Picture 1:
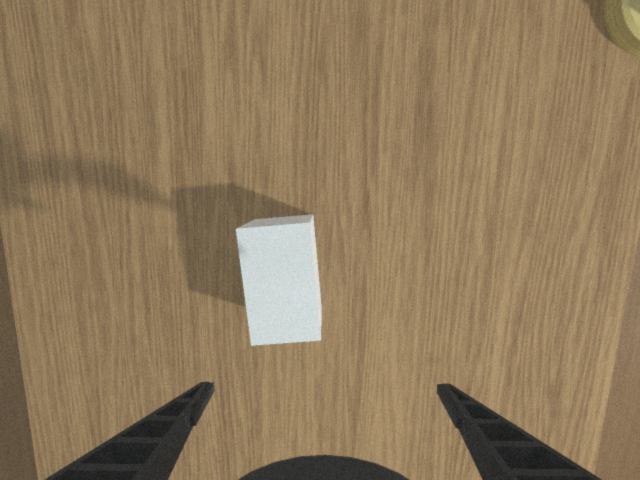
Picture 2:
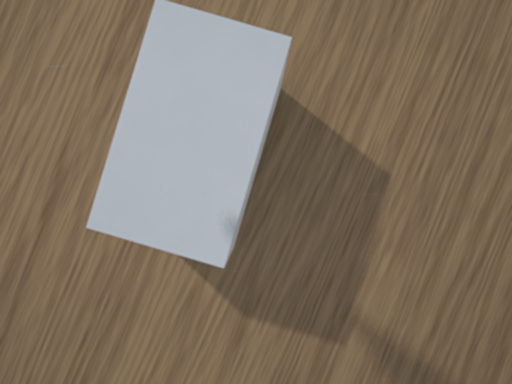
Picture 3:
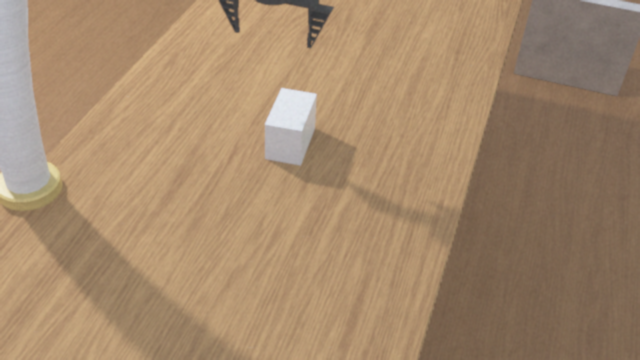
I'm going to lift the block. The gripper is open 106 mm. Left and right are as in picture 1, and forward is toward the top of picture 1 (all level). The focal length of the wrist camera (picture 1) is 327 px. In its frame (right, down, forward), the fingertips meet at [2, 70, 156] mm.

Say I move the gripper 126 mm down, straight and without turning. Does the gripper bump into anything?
Yes.

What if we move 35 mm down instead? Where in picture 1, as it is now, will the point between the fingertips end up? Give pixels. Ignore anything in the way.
[325, 350]

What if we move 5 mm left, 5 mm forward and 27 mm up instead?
[312, 416]

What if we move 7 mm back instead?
[325, 400]

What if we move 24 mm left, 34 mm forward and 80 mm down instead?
[291, 272]

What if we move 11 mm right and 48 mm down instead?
[342, 339]

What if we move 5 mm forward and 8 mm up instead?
[325, 388]

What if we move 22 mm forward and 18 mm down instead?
[325, 326]
